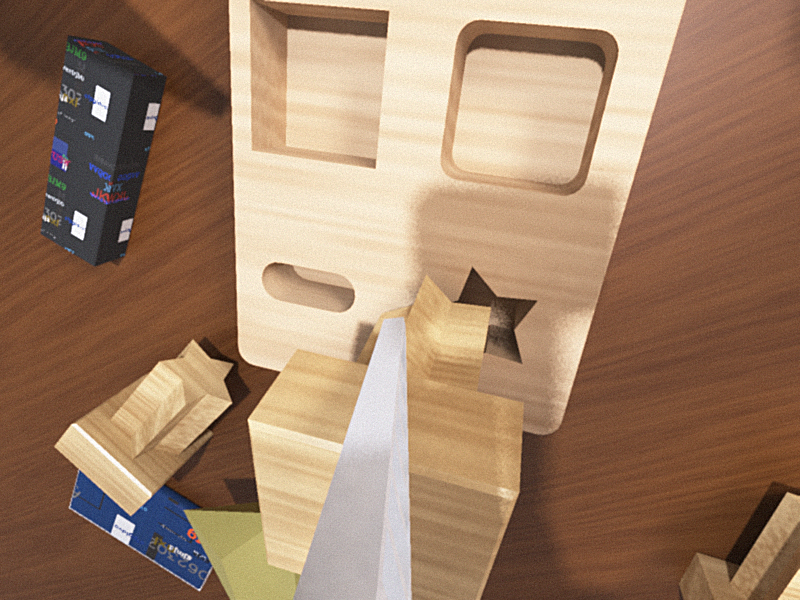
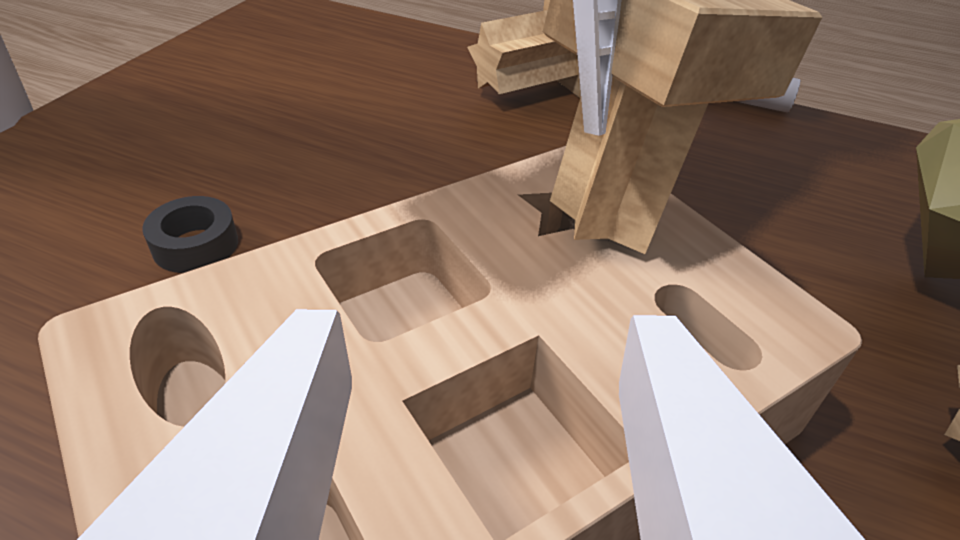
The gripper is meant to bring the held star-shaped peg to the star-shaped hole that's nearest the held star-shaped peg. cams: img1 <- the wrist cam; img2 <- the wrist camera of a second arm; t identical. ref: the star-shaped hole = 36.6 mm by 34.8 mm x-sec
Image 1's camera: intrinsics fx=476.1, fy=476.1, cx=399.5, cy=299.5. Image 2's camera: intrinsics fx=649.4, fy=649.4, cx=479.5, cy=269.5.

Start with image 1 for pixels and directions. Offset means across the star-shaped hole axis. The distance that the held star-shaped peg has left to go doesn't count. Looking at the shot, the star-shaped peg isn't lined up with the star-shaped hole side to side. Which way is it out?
Left
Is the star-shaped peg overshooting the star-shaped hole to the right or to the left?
left
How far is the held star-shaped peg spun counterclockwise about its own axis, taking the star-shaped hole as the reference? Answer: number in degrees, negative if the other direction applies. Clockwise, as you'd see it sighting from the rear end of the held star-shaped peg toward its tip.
-1
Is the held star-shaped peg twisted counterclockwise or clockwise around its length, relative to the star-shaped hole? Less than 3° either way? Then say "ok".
ok
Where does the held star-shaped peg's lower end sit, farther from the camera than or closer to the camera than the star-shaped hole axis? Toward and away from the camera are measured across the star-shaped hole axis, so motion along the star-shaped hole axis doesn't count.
Farther
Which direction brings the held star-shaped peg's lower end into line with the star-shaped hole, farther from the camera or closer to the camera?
Closer
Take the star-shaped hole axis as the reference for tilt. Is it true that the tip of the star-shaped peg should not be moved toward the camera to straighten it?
Yes
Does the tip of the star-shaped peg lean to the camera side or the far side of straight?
It leans to the camera side, by 10°.
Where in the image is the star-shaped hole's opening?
(481, 323)
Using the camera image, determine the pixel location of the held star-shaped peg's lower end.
(437, 325)
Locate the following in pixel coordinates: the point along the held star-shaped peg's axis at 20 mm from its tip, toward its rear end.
(424, 364)
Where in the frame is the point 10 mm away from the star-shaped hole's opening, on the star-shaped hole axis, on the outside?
(477, 336)
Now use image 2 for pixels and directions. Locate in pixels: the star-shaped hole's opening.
(571, 209)
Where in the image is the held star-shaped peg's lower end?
(604, 220)
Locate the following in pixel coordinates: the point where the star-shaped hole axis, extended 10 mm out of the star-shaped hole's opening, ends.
(575, 184)
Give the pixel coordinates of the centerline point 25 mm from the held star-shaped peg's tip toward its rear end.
(630, 150)
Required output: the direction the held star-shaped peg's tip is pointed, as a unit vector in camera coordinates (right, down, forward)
[-0.19, 0.79, 0.58]
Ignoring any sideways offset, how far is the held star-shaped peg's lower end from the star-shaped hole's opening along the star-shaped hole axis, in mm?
3.3 mm
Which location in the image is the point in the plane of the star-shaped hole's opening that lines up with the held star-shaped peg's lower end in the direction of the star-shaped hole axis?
(603, 228)
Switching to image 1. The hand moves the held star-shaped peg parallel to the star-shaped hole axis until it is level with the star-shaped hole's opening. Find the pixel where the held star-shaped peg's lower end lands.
(439, 321)
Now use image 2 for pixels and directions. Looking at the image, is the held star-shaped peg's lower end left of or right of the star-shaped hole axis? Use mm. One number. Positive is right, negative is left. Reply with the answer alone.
+11.4
